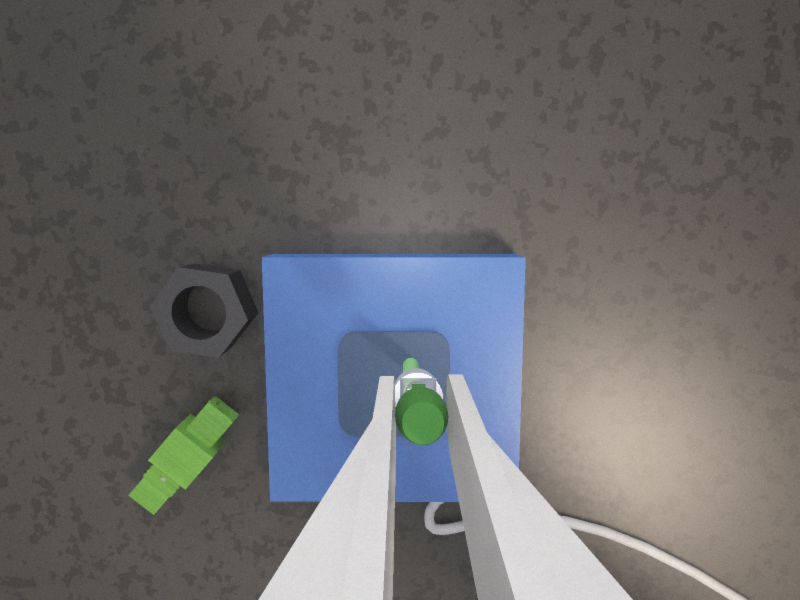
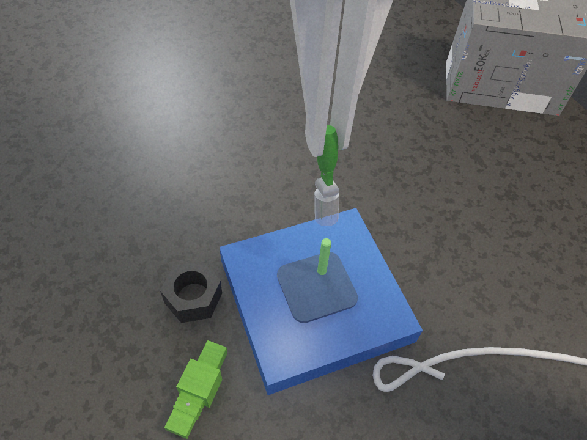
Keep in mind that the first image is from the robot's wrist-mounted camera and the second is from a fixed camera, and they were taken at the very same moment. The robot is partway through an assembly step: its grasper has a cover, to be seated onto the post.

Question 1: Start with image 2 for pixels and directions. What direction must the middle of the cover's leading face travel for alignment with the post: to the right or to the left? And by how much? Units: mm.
Right, 2 mm

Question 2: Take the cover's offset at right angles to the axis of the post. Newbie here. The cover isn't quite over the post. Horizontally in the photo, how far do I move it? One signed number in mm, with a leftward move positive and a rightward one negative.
-2 mm

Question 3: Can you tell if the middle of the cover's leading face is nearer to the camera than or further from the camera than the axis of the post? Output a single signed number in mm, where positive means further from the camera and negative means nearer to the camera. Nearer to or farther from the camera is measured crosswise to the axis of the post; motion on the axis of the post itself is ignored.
6

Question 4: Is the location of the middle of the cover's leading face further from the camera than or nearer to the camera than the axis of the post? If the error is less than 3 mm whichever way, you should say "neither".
Further

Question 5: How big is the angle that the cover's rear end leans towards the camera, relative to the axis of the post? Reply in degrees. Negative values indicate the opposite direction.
-10

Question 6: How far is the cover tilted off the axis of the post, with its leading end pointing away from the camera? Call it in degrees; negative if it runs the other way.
-10
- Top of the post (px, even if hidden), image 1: (412, 392)
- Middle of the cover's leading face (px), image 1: (416, 391)
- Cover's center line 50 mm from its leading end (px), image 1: (420, 410)
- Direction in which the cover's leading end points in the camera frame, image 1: [0.01, 0.05, 1.00]
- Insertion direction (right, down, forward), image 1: [0.00, -0.15, 0.99]
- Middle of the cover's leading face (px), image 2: (326, 218)
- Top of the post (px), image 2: (326, 241)
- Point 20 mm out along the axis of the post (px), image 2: (329, 225)
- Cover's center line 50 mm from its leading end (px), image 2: (327, 158)
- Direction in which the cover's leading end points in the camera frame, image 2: [0.04, 0.72, 0.69]
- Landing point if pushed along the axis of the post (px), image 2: (324, 234)
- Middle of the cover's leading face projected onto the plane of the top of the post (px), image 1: (414, 376)
